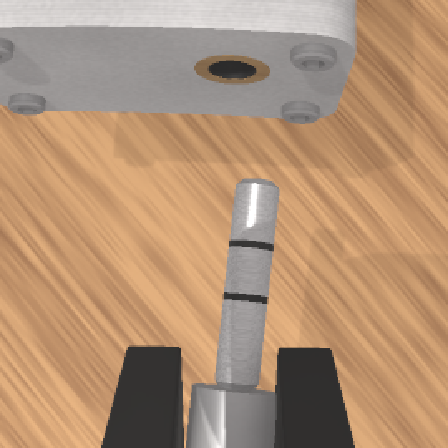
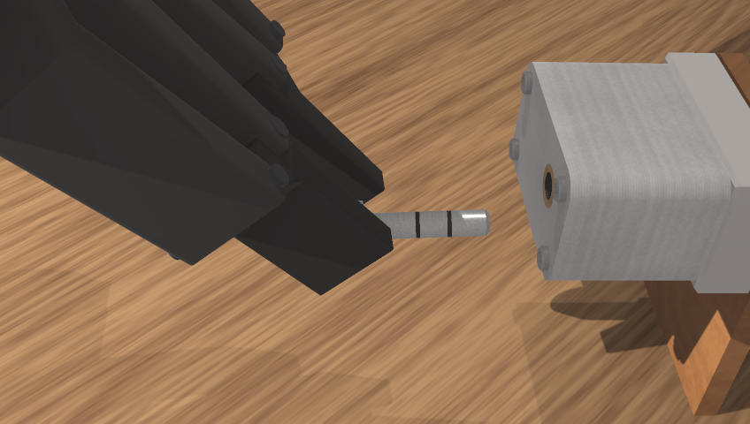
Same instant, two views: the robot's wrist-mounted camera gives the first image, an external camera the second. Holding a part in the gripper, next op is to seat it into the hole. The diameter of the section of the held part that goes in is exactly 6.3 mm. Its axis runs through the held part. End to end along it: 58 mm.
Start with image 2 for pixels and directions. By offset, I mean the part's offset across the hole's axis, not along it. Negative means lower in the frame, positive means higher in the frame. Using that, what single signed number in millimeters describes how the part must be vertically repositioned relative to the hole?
+8.8 mm
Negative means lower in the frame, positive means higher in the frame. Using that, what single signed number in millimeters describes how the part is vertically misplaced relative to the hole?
-8.8 mm
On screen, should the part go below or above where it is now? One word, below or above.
above
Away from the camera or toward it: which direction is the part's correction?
Toward the camera.
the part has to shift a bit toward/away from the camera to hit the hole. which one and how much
toward, 1.8 mm
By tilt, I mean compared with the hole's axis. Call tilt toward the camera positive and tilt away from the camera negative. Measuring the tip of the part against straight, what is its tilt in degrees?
+6.2°
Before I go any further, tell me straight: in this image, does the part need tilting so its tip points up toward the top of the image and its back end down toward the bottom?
No
